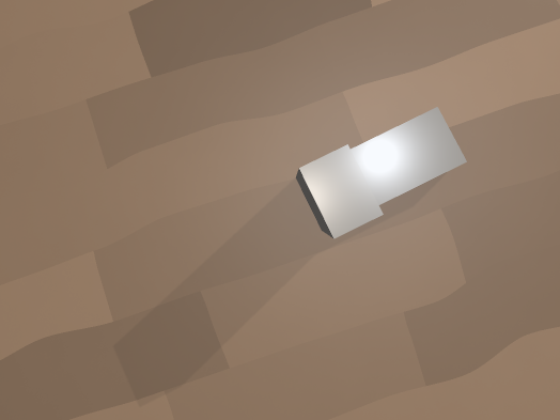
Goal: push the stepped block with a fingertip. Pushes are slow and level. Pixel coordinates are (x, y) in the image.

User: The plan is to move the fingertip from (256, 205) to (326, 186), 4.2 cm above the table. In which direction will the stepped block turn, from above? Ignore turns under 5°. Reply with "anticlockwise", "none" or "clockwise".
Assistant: none
